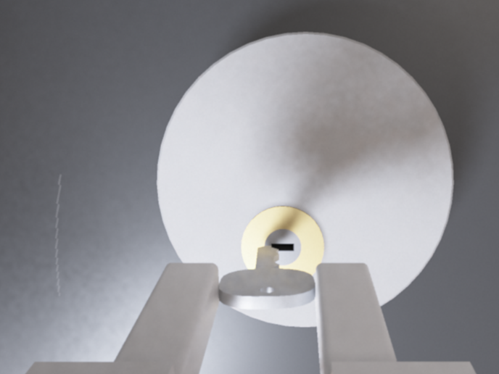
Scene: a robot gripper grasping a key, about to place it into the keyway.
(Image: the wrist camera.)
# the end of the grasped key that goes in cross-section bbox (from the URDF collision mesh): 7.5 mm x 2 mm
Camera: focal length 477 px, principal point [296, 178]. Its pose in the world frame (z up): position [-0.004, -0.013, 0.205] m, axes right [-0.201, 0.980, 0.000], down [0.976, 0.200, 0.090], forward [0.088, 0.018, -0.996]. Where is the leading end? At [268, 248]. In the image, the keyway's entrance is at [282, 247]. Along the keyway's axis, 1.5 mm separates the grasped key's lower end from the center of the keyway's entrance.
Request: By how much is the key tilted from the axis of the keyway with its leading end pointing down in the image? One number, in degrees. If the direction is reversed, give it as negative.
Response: 1

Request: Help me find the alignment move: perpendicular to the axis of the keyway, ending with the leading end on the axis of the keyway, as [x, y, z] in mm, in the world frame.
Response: [-1.1, 5.0, 0.0]

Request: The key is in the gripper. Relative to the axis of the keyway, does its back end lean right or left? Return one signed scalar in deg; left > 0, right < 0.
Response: -3

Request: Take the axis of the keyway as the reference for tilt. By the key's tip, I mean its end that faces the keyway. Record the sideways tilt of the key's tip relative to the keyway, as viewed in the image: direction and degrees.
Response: Left, 3°

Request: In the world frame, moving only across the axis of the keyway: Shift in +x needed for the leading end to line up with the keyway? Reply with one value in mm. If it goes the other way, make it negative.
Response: -1.1
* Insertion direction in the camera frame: [0.00, -0.09, 1.00]
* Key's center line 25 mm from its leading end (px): [267, 267]

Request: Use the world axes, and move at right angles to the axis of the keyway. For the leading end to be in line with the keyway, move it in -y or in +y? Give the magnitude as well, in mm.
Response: 5.0 mm +y
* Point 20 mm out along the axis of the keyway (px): [281, 261]
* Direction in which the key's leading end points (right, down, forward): [-0.05, -0.08, 1.00]
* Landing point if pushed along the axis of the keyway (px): [268, 247]

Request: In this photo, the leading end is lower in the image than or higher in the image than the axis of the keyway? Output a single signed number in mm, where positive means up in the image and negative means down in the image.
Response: -0.1

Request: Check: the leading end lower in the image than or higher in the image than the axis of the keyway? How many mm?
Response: 0.1 mm lower

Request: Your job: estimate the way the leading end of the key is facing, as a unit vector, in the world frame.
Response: [0.02, -0.05, -1.00]

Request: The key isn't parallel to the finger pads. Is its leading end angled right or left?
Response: Left
